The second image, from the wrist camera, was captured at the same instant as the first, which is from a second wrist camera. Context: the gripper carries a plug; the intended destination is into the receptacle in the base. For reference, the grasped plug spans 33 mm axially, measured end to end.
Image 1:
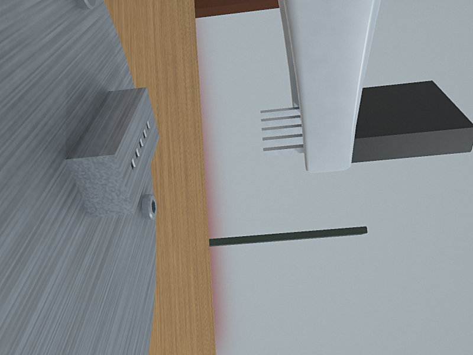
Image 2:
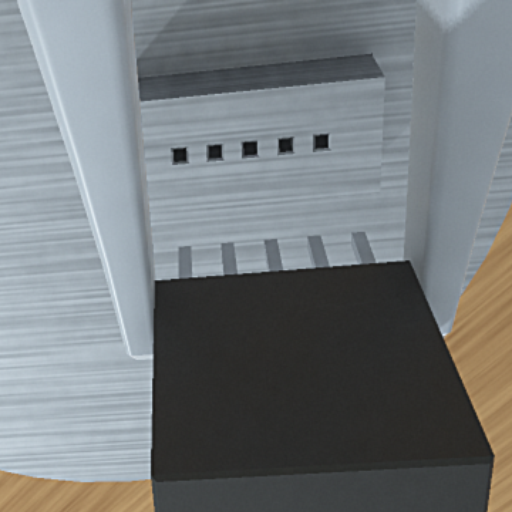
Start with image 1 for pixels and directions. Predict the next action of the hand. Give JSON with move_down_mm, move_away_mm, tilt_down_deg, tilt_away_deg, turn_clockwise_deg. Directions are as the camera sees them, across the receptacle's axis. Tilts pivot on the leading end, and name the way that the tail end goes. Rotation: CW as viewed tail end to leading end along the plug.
{"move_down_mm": 0.1, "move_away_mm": -0.1, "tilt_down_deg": 0, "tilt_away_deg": 0, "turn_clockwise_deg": 0}
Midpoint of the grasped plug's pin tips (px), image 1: (262, 131)
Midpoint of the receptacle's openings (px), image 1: (141, 144)
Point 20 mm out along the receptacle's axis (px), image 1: (249, 133)
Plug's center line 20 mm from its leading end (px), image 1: (375, 120)
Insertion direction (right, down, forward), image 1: [-0.99, 0.09, 0.08]
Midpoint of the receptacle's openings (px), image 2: (250, 149)
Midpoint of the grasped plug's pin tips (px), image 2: (270, 245)
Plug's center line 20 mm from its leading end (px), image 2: (295, 375)
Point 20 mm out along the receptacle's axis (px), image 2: (266, 234)
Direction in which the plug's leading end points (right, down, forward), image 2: [0.06, -0.58, 0.82]
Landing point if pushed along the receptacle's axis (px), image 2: (251, 148)
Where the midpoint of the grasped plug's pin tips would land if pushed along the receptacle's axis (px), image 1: (141, 143)
